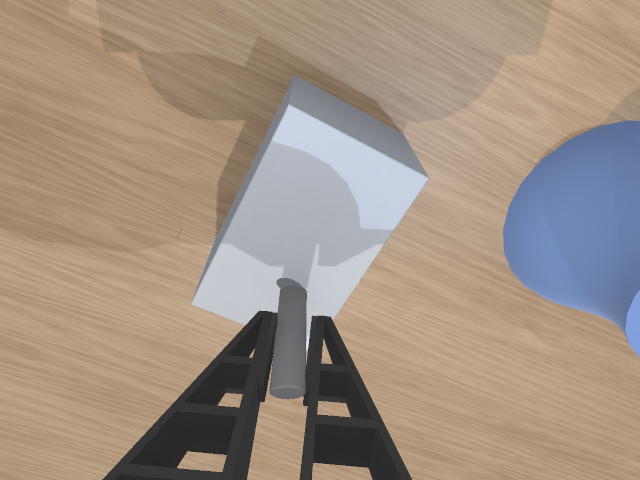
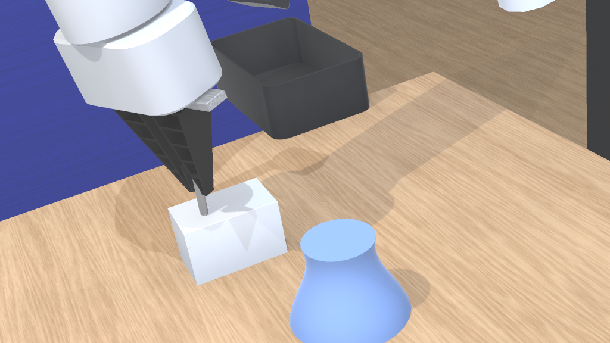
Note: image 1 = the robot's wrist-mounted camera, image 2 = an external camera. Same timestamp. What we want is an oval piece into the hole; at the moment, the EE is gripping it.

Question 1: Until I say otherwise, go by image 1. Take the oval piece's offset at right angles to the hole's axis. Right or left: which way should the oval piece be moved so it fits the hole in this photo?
left
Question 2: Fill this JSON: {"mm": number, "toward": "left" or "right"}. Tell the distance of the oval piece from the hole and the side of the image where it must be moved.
{"mm": 1, "toward": "left"}
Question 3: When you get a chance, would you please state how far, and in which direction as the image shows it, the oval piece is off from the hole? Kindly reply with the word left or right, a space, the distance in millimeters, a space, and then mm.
right 1 mm
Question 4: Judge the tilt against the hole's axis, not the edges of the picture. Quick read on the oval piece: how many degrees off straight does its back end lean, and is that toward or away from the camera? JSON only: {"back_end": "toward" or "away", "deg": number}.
{"back_end": "toward", "deg": 2}
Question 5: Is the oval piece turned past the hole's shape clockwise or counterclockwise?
counterclockwise
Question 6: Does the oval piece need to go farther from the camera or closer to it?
Closer to the camera, by 1 mm.
